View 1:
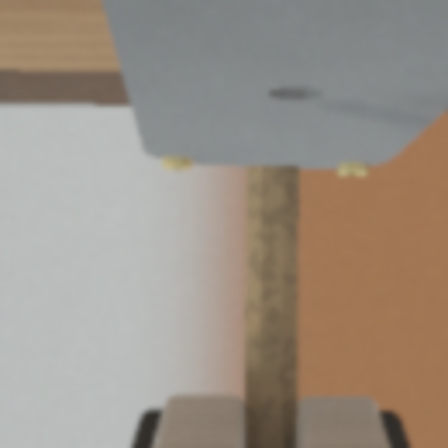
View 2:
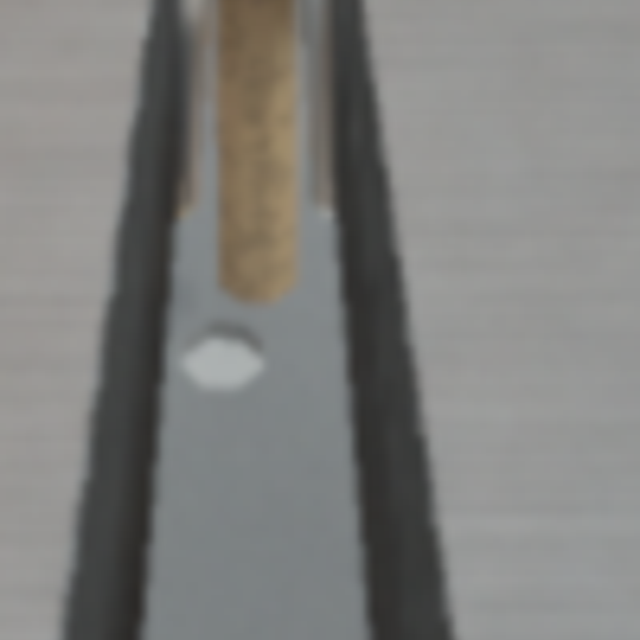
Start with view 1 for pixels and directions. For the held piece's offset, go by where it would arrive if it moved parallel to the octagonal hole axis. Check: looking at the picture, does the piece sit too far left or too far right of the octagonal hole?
Too far left

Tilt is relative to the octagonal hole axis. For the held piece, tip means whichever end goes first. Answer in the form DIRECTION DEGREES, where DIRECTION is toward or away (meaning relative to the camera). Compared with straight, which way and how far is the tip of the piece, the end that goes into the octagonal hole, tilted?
toward 4.6

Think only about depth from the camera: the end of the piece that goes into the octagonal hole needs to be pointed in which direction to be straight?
Away from the camera
